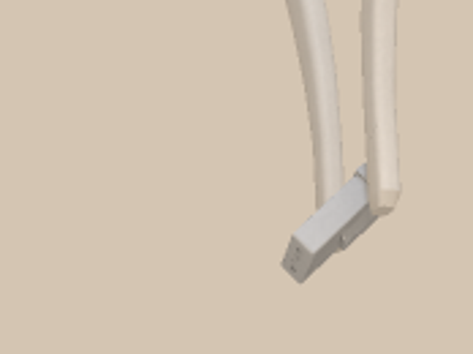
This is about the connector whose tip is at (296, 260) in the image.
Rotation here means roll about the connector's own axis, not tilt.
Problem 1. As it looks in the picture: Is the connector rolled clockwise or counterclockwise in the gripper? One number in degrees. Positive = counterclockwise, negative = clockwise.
13.2
